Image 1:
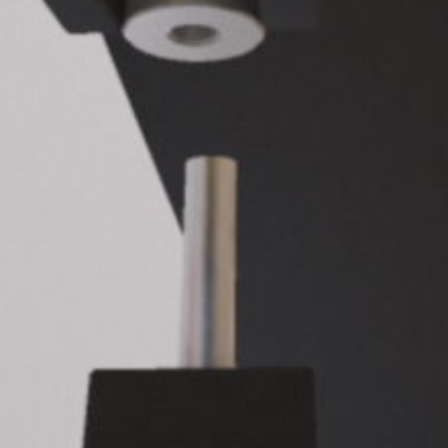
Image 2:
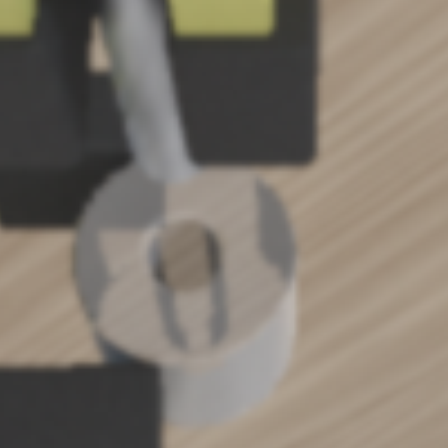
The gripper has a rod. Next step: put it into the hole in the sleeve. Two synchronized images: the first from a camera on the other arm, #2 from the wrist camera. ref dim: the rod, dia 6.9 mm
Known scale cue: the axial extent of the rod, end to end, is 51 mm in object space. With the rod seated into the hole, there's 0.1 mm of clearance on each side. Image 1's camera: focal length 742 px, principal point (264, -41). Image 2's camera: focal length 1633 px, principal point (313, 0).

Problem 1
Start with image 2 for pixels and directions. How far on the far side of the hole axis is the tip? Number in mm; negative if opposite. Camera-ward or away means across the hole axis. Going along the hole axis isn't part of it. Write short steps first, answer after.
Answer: Image 2: tip at (173, 145), hole at (184, 252)
Image 1: tip at (211, 163), hole at (194, 35)
Let g be the gap along the axis, d the offset away from image 2's camera, and s the offset to the right in image 2
s ≈ 0.5 mm
In image 2 it looks 9.1 mm out along the axis: 0.32 g + 0.95 d - 0.01 s = 9.1
In image 1 it looks 17.8 mm out along the axis: 0.92 g - 0.11 d + 0.38 s = 17.8
Solving: g = 19.5 mm, d = 3.0 mm
Answer: +3.0

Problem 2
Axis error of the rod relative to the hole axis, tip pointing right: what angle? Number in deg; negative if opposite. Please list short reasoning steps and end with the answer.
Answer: Tip at (173, 145)
20 mm back along its center line: (151, 45)
If it were straight, that would be at (157, 44)
The difference has a component of 6.4 px left
At about 13.44 px/mm, that's 6.4 / 13.44 = 0.5 mm
Its back end leans asin(0.5 / 20) = 1° that way, so its tip points right
Answer: +1

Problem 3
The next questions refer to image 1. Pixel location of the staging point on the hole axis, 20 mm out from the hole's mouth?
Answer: (189, 167)

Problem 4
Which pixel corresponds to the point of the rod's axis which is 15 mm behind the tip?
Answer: (208, 278)

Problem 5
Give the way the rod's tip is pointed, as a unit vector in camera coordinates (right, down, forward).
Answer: [-0.01, -0.86, 0.51]

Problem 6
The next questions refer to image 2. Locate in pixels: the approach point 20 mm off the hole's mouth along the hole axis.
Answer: (171, 176)

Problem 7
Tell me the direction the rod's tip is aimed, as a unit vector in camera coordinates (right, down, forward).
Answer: [0.01, 0.45, 0.89]

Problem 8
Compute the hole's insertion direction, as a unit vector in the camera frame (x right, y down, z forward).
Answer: [-0.02, 0.46, 0.89]

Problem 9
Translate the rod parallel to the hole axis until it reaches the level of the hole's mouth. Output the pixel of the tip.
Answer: (185, 221)

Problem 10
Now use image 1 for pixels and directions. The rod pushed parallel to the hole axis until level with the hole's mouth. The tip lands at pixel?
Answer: (214, 35)

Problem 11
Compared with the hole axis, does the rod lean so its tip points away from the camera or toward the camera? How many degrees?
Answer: away, 1°
